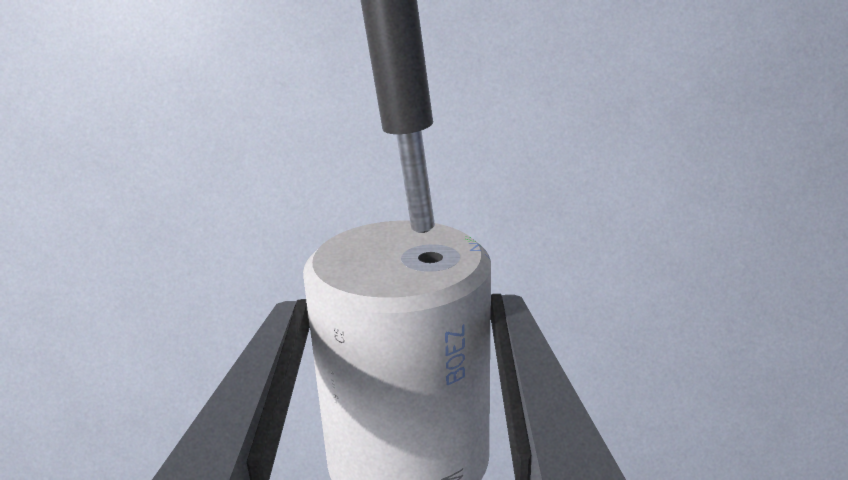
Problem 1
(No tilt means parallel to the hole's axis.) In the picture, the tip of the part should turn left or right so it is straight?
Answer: left
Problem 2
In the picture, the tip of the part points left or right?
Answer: right
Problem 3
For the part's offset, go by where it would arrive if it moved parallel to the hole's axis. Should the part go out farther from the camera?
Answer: Yes
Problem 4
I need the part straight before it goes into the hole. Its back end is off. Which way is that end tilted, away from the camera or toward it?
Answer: Toward the camera.
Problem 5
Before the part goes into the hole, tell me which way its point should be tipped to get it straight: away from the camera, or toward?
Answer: Toward
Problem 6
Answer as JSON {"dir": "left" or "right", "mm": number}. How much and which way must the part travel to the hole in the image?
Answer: {"dir": "right", "mm": 1.0}
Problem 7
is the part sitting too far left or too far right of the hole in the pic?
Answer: too far left
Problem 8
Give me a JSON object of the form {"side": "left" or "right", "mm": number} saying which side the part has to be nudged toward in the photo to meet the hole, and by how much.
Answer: {"side": "right", "mm": 1.0}
